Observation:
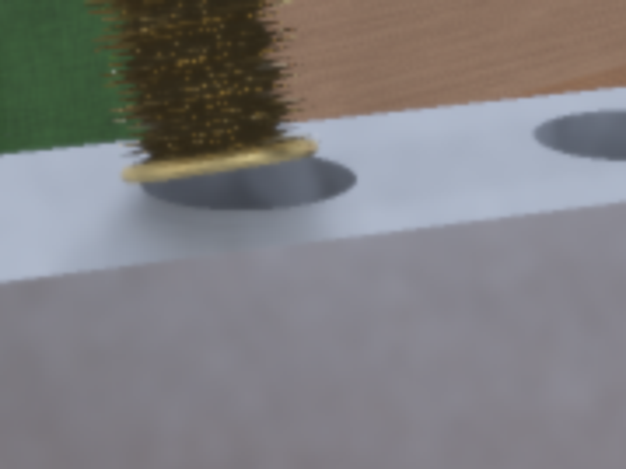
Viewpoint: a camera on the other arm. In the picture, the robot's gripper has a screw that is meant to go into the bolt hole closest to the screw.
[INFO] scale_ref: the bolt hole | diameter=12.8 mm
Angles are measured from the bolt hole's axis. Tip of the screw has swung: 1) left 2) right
2
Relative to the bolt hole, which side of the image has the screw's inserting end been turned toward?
Right
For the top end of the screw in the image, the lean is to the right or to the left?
left
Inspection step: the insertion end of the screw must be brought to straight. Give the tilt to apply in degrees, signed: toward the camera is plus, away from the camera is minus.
-14°
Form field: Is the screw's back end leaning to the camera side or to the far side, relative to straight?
The back end leans 14° to the far side.
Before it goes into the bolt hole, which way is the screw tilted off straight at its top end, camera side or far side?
Far side
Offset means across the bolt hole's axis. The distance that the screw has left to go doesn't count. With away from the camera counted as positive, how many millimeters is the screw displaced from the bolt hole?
-3.6 mm
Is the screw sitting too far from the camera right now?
No
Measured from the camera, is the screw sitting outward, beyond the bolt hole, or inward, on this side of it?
Inward
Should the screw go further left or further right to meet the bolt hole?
right
